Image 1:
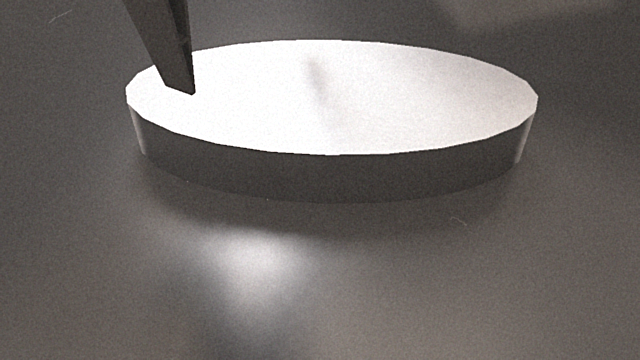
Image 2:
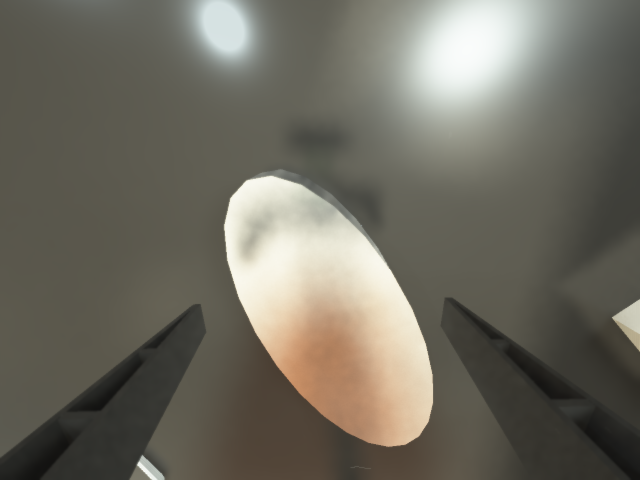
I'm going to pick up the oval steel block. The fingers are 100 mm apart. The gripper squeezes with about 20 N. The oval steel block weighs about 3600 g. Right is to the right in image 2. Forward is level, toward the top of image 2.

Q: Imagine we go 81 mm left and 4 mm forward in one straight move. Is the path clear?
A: Yes
